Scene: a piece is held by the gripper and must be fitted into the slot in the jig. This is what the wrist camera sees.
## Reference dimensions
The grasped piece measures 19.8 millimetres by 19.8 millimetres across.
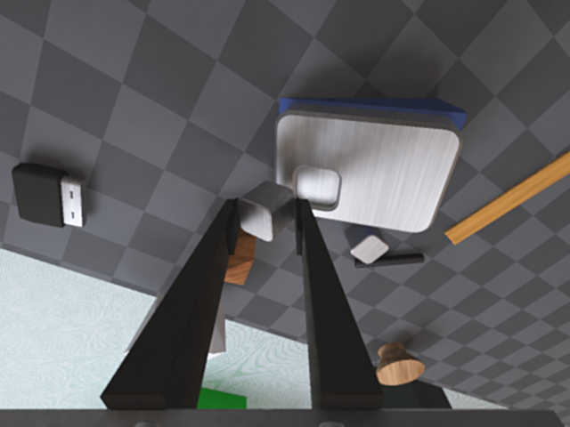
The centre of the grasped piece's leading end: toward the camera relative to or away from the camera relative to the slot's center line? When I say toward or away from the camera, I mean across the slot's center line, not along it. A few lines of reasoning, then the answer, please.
Leading end at [279, 200], slot at [315, 189]
Gap along the axis ≈ 13.2 mm
Pushed straight in, it lands at [286, 188]
Its miss has a component of 11.2 px away from the camera
Scale that way ≈ 1.6 px/mm
Offset = 11.2 / 1.6 = 7.0 mm
Final answer: Away
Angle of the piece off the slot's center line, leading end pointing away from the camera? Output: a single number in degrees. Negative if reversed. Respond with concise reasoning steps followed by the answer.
Leading end at [279, 200]
20 mm back along its center line: [254, 220]
If it were straight, that would be at [267, 222]
The difference has a component of 5.0 px away from the camera
At about 1.67 px/mm, that's 5.0 / 1.67 = 3.0 mm
Its back end leans asin(3.0 / 20) = 9° that way, so its leading end points toward the camera
Final answer: -9
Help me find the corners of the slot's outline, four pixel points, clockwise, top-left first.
[296, 167], [340, 173], [334, 210], [294, 204]
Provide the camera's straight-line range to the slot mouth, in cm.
15.5 cm
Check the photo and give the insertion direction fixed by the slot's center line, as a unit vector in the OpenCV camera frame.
[0.26, -0.54, 0.80]
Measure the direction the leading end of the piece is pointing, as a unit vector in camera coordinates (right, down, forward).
[0.57, -0.49, 0.66]
